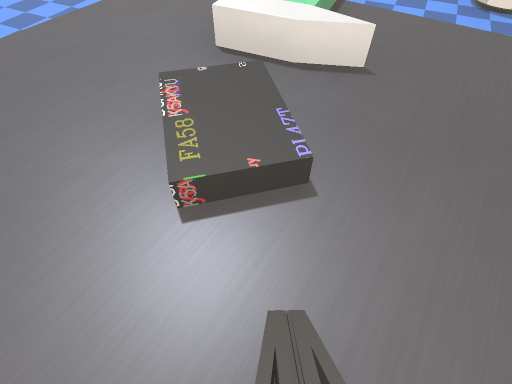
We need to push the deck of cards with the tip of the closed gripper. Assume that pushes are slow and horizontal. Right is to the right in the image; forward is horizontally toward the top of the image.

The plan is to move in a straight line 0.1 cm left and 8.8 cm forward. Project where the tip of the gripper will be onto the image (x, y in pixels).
(271, 133)

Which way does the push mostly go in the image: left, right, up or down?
up

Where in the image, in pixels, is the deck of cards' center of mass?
(226, 122)

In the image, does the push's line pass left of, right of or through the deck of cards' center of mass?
Right of it

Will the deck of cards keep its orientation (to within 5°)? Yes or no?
No
